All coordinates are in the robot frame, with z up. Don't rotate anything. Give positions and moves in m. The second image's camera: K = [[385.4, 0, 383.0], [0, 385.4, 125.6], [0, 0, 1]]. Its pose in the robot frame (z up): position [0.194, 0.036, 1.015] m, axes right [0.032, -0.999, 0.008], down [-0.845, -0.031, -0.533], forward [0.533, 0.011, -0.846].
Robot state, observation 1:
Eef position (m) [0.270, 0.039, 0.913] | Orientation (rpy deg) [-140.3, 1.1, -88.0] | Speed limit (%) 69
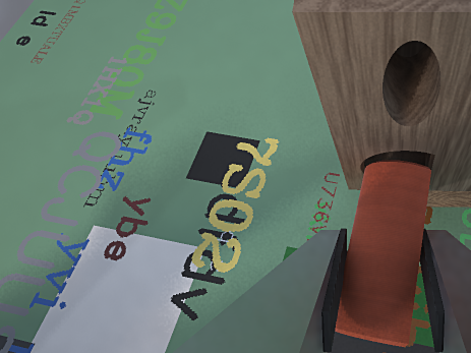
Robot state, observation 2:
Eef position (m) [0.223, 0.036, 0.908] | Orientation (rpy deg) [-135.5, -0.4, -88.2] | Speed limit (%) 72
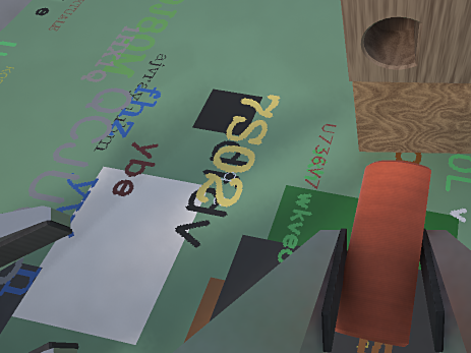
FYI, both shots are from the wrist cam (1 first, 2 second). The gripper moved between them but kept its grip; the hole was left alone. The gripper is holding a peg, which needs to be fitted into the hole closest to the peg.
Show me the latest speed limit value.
72%
